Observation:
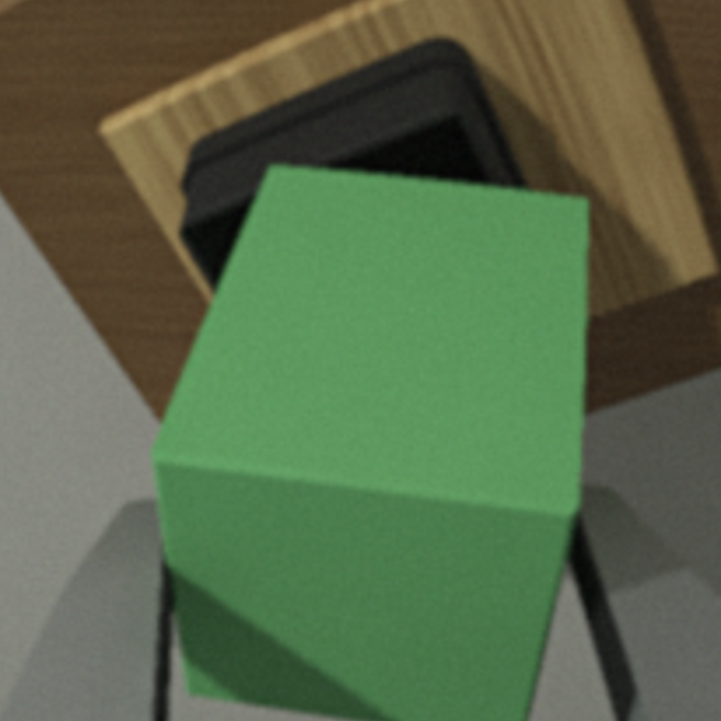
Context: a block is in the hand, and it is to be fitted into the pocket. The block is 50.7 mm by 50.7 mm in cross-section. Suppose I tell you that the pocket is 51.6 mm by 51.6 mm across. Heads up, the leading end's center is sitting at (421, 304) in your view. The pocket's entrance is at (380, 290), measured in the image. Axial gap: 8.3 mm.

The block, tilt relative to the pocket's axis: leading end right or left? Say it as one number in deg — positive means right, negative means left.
9
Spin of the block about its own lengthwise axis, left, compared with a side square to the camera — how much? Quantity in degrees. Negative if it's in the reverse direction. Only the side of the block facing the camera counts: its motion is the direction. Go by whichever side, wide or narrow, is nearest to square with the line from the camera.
6
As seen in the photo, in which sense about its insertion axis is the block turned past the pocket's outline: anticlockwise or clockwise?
clockwise
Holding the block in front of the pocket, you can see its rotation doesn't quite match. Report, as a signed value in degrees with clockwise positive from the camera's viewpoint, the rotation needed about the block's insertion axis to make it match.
-26 degrees
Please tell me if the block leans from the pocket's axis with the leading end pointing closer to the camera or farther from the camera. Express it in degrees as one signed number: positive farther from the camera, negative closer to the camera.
-4
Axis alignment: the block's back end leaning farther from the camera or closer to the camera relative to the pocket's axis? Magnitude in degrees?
4° farther
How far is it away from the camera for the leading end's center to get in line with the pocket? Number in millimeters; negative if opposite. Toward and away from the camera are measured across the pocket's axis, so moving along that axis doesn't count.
2
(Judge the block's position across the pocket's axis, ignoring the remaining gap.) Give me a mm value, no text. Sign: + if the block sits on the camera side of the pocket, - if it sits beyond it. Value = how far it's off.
2
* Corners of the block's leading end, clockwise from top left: (276, 167), (582, 199), (546, 427), (284, 394)
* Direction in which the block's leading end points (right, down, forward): [0.20, -0.70, 0.68]
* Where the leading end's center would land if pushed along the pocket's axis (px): (419, 279)
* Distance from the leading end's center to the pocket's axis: 7 mm
